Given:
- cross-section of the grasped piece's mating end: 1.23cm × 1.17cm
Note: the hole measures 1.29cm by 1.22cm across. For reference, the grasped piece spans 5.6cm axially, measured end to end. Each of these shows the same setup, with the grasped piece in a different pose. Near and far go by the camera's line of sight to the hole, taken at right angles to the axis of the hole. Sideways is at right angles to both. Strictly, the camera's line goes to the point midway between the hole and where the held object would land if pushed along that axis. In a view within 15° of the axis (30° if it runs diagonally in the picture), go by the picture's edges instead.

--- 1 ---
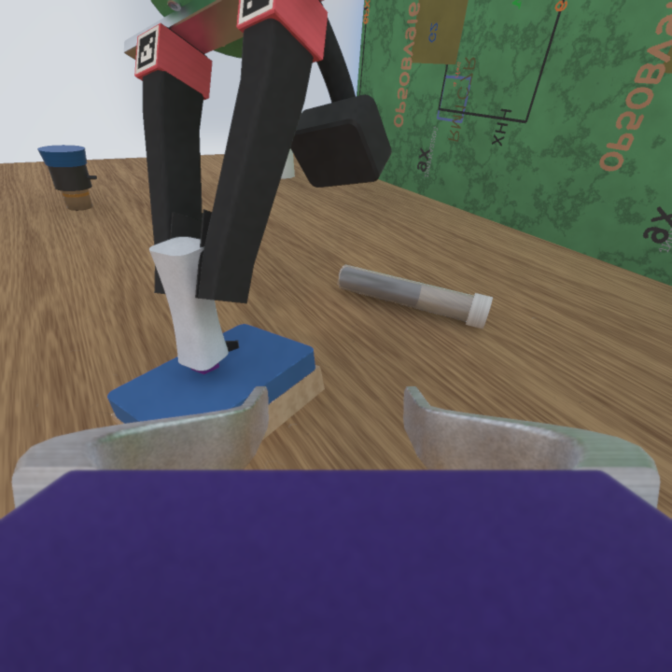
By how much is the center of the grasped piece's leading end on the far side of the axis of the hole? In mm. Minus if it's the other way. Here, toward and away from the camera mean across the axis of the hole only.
-19.8
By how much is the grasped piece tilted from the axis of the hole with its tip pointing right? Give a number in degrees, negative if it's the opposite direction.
-3
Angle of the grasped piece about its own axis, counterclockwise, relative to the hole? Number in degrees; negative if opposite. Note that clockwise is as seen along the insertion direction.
11
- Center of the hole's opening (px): (227, 346)
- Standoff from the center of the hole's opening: 3.4 mm

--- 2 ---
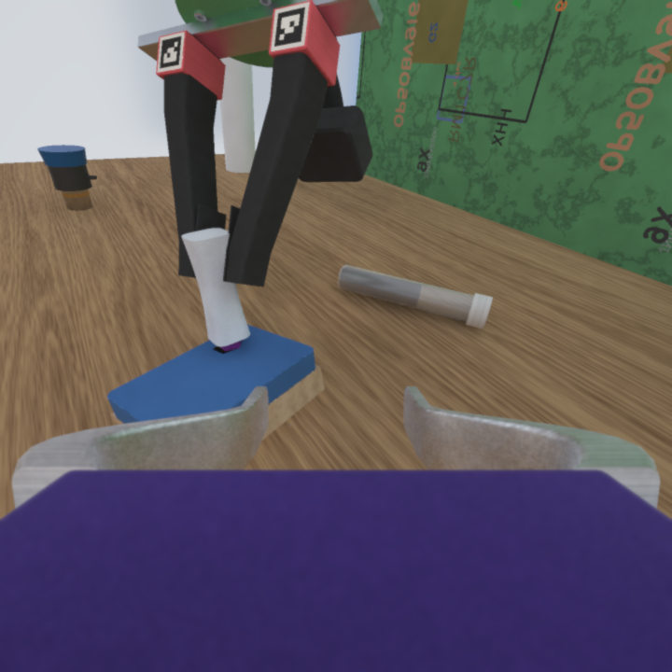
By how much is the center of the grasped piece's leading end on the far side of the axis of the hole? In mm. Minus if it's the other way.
-1.3
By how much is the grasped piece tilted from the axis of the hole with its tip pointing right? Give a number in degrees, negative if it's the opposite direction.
0
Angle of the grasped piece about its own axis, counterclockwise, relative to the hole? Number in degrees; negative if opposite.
-14
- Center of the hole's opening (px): (227, 346)
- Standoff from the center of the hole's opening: 1.0 mm

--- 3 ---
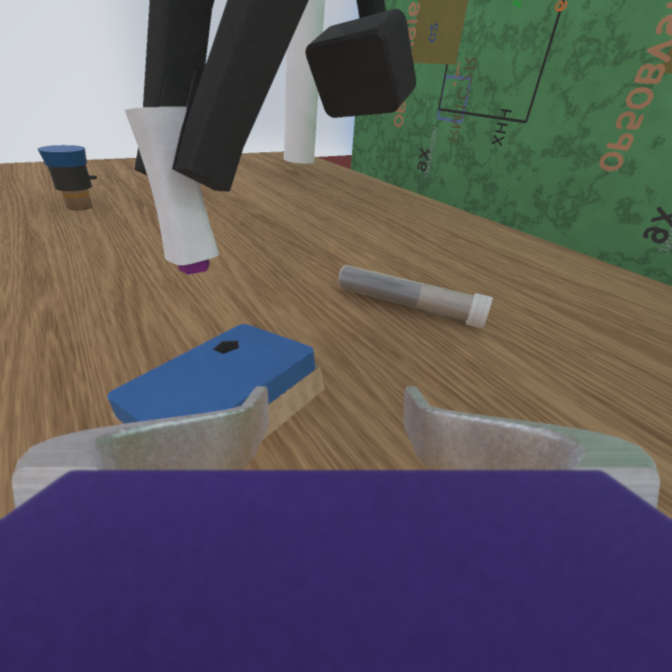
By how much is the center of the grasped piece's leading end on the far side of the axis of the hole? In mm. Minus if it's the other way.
-17.8
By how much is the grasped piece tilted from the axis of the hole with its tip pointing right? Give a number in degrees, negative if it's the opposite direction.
-1
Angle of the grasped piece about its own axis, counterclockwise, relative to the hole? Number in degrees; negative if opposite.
-9
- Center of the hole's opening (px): (227, 346)
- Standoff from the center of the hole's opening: 46.9 mm

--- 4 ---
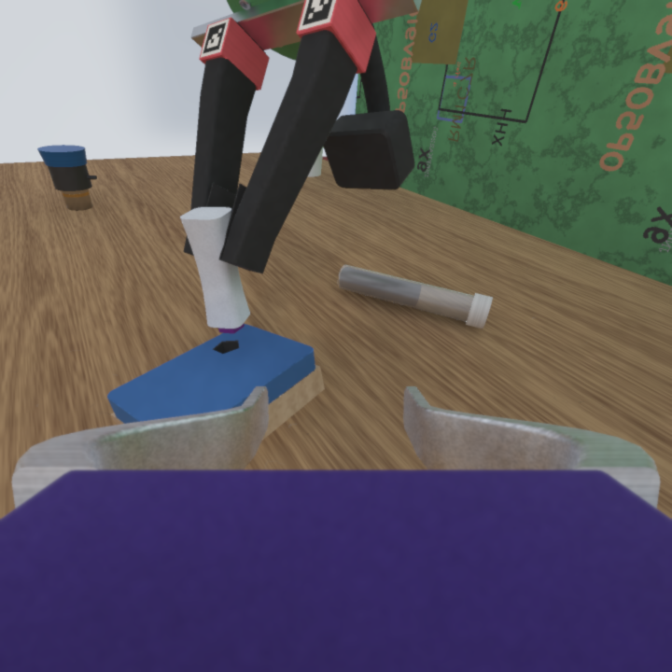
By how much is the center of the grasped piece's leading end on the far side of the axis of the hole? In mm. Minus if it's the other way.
-1.8
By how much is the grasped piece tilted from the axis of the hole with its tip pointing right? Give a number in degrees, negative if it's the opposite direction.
-1
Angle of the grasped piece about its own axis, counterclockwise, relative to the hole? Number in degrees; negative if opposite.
26
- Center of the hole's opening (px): (227, 346)
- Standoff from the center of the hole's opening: 10.5 mm

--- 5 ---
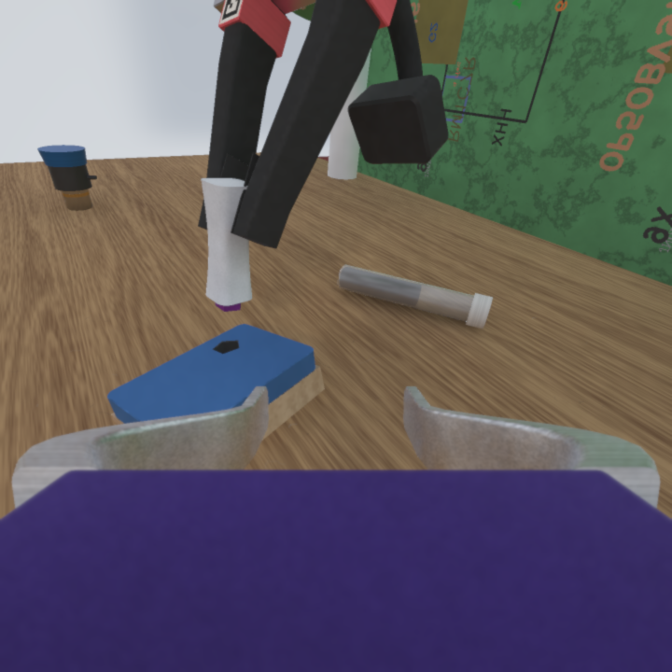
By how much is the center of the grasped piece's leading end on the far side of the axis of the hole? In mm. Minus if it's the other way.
-2.6
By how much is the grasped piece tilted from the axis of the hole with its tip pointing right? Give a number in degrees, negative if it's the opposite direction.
-10
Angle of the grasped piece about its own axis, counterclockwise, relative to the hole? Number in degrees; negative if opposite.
-6
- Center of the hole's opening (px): (227, 346)
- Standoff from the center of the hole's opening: 22.1 mm

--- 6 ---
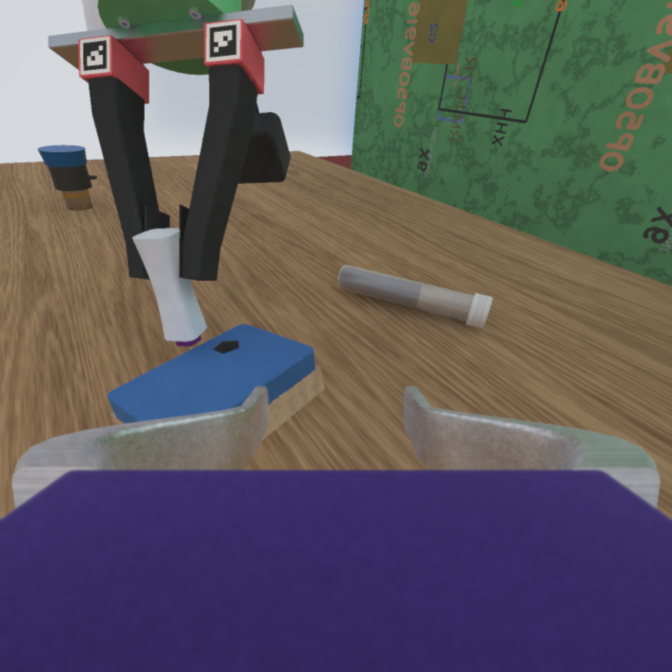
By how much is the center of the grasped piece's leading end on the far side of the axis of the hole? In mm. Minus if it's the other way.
12.5
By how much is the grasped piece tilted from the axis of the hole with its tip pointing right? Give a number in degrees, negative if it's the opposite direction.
0
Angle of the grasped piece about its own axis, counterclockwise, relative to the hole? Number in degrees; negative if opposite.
27
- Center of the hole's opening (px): (227, 346)
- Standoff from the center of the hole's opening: 1.6 mm

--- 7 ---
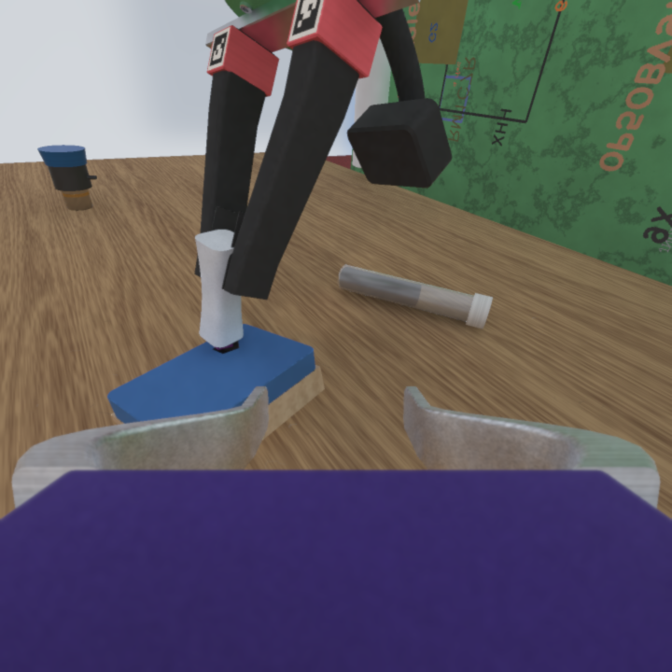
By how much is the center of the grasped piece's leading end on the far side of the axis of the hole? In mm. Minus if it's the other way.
2.2
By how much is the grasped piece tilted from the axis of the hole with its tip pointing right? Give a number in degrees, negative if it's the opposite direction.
-10
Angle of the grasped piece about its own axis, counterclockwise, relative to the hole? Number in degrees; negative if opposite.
-1
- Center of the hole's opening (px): (227, 346)
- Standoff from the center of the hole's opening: 1.9 mm

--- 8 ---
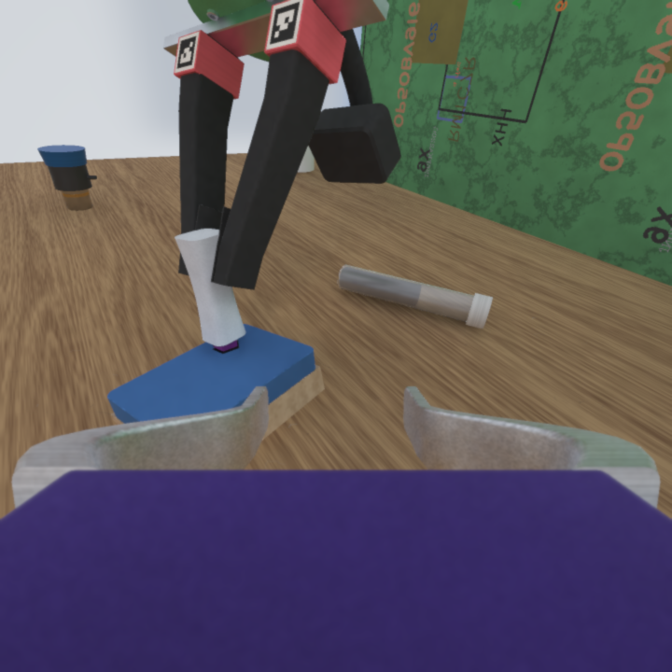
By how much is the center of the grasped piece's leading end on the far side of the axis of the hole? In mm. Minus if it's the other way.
0.0
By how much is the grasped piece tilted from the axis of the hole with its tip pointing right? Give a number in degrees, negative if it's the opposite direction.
0
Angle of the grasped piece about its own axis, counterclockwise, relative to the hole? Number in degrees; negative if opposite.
0
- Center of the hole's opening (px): (227, 346)
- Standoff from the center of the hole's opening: 0.9 mm
